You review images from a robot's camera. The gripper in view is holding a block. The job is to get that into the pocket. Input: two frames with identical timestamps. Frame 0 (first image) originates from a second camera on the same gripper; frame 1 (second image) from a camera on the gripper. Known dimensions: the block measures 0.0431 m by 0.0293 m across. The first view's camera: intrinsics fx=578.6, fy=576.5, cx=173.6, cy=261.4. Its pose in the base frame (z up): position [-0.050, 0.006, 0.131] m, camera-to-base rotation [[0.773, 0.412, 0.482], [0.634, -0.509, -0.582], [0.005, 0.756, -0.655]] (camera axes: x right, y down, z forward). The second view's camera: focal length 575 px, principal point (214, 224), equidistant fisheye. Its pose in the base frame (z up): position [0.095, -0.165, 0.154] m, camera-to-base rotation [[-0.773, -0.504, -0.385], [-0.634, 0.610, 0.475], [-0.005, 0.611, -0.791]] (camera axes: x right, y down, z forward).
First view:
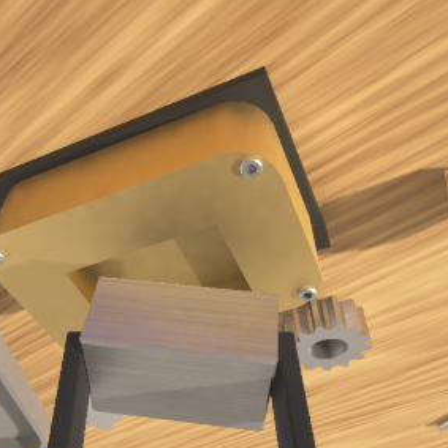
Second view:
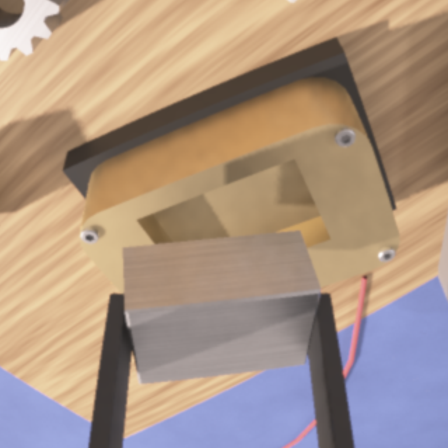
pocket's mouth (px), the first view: (162, 287)
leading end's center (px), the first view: (187, 322)
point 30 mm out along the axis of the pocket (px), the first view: (156, 376)
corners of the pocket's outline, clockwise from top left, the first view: (64, 273), (216, 224), (257, 301), (119, 339)
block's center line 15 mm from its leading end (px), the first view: (179, 370)
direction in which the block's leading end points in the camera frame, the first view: [0.14, -0.70, 0.70]
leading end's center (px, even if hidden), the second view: (212, 278)
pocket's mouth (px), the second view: (236, 229)
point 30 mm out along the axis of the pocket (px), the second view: (244, 317)
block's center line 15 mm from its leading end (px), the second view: (221, 324)
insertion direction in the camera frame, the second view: [-0.04, -0.68, 0.73]
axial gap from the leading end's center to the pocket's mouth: 15 mm
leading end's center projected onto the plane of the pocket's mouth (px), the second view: (210, 238)
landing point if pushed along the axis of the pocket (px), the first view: (188, 281)
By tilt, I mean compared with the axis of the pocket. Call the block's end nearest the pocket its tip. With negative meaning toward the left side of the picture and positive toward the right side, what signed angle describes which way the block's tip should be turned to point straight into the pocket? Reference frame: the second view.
+5.8°
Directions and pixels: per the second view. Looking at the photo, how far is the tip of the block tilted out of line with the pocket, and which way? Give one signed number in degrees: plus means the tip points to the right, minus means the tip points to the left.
-5.8°
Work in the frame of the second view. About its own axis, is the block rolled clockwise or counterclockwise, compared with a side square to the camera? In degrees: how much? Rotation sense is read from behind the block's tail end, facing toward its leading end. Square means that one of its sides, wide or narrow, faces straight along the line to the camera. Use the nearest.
clockwise, 6.9°
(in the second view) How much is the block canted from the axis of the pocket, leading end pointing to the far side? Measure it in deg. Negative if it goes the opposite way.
0.6
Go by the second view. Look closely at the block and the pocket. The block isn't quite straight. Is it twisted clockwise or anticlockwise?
clockwise
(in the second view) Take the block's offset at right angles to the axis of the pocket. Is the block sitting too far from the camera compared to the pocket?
Yes
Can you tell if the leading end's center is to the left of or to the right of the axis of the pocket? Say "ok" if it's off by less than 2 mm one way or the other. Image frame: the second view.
left
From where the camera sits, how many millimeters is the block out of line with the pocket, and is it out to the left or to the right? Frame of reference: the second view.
7 mm, to the left
